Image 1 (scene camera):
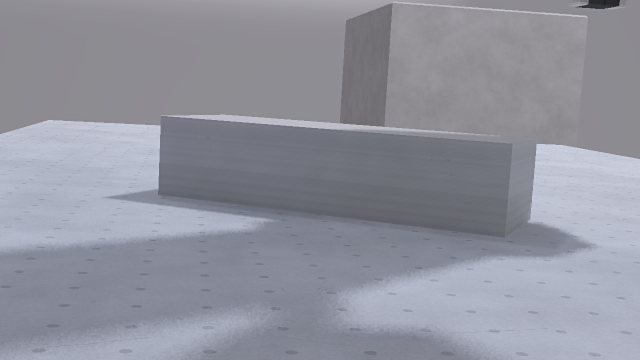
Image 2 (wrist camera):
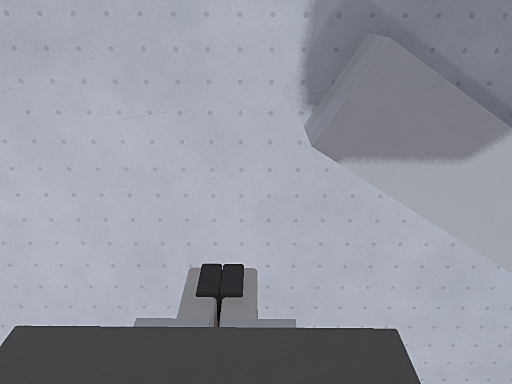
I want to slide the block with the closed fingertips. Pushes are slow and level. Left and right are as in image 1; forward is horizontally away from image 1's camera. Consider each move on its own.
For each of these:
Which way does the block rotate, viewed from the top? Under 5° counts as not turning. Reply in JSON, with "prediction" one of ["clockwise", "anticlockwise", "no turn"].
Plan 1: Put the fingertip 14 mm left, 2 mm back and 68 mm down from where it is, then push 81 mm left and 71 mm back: {"prediction": "clockwise"}
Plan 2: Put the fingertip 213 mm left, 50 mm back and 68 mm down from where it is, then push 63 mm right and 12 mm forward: {"prediction": "clockwise"}
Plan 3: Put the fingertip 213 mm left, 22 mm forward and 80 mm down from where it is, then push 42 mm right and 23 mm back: {"prediction": "no turn"}
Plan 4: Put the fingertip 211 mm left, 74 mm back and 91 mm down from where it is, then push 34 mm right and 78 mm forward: {"prediction": "clockwise"}
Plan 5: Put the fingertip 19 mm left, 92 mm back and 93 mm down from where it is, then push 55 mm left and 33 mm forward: {"prediction": "no turn"}
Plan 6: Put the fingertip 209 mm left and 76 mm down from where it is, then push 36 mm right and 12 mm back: {"prediction": "no turn"}
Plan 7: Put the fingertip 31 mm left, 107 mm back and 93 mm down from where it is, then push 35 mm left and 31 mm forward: {"prediction": "no turn"}
